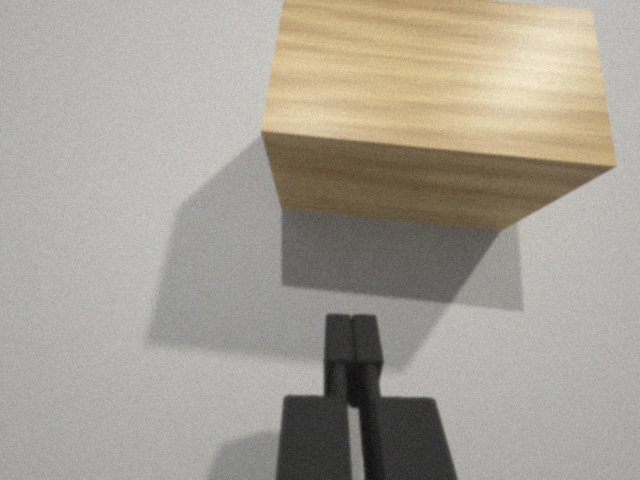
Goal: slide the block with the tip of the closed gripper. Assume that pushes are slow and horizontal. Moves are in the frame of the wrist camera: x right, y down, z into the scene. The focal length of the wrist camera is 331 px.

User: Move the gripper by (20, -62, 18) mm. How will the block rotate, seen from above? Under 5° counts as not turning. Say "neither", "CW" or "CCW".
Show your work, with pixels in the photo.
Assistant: The push goes from (348, 339) to (401, 149).
In the photo, it goes mostly up.
The center of mass is at (410, 125). Projected to the push's height, it's at (414, 116).
The push's line passes through the center of mass.
Pushing up, through the center of mass, slides it with almost no turn.
Answer: neither

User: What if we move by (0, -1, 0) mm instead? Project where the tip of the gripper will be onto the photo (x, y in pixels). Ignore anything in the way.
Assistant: (348, 336)

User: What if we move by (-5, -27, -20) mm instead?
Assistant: (334, 251)

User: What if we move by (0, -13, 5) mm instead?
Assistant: (347, 292)
